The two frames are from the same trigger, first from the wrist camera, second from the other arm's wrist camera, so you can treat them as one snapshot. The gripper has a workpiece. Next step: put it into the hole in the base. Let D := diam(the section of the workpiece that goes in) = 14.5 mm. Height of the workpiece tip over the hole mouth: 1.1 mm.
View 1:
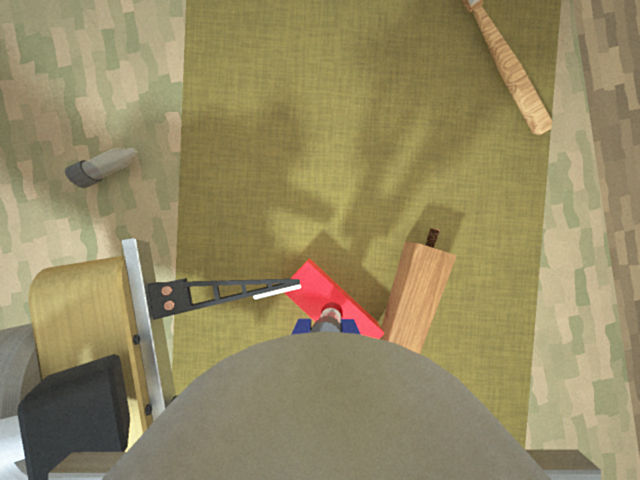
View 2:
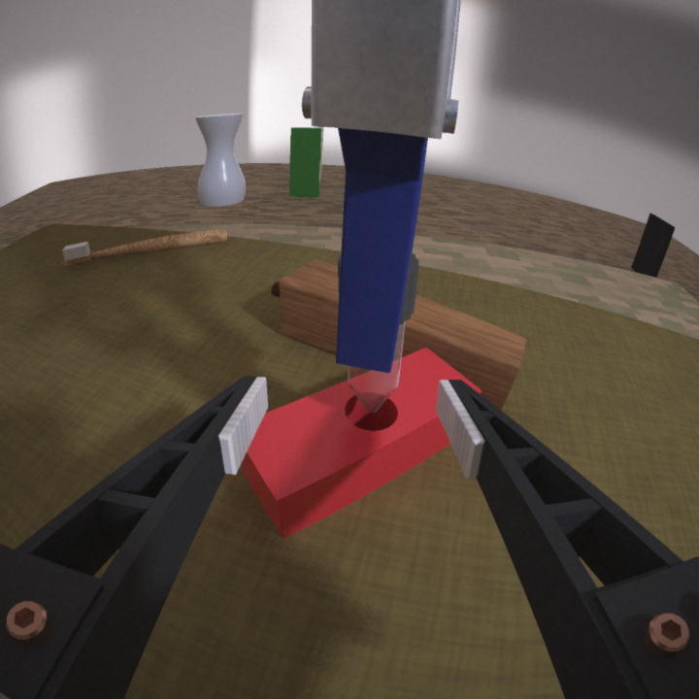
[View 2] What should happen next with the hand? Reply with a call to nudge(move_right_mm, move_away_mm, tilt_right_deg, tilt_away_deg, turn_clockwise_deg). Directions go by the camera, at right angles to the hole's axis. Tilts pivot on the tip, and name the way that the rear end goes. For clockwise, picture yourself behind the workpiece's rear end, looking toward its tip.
nudge(0.0, 0.0, 4, 5, 0)
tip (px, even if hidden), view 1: [332, 313]
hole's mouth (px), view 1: [332, 313]
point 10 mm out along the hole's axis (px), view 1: [332, 317]
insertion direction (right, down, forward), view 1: [-0.01, -0.03, 1.00]
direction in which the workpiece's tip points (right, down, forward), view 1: [0.09, 0.03, 1.00]
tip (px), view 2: [371, 408]
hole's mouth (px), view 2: [371, 410]
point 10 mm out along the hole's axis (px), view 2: [375, 387]
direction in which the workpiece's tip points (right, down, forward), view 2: [0.01, 0.75, 0.67]
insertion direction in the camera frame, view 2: [-0.07, 0.80, 0.60]
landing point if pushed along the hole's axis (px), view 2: [371, 410]
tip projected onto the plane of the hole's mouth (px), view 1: [332, 313]
